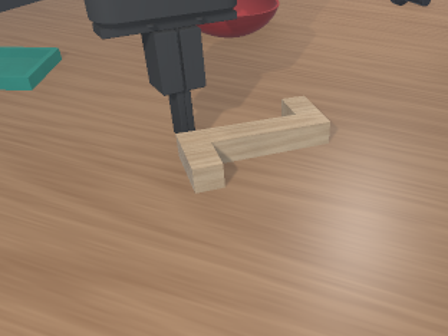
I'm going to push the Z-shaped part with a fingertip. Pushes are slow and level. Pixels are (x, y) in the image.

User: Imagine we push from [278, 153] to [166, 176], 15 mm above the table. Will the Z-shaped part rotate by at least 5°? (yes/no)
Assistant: yes
